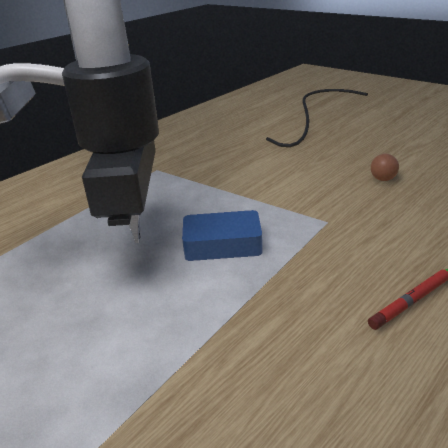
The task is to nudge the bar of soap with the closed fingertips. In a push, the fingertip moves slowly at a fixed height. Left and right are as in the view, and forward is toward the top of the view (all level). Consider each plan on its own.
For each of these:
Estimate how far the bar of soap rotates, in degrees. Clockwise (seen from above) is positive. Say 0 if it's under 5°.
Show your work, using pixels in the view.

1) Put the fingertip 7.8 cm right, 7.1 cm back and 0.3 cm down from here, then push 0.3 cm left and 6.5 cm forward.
Center of mass: (222, 234)
Path: (213, 281) to (212, 240)
Looking along the push, its line passes 1.0 cm left of the center of mass.
Pushing on the left turns it clockwise.
Answer: 17

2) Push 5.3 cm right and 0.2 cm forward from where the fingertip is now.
Center of mass: (222, 234)
Path: (138, 238) to (189, 234)
The line of the push goes through the center of mass.
That leaves almost no lever to turn it.
Answer: 0

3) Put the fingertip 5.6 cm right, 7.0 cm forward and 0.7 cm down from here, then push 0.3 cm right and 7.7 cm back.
Center of mass: (222, 234)
Path: (196, 207) to (196, 245)
Looking along the push, its line passes 2.7 cm right of the center of mass.
Pushing on the right turns it counterclockwise.
Answer: -43

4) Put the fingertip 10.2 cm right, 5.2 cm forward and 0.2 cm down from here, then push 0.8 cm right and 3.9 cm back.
Center of mass: (222, 234)
Path: (236, 209) to (245, 227)
Looking along the push, its line passes 2.6 cm left of the center of mass.
Pushing on the left turns it clockwise.
Answer: 26

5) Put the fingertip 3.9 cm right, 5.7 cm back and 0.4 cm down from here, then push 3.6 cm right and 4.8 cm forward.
Center of mass: (222, 234)
Path: (171, 275) to (212, 243)
The line of the push goes through the center of mass.
The fingertip meets that side 39° from head-on, so it slides along it, and the force ends up left of the center of mass.
That turns it clockwise.
Answer: 14

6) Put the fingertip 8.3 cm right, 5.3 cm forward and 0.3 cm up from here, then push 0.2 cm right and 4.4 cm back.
Center of mass: (222, 234)
Path: (219, 205) to (220, 226)
Looking along the push, its line passes 0.1 cm right of the center of mass.
That leaves almost no lever to turn it.
Answer: 0
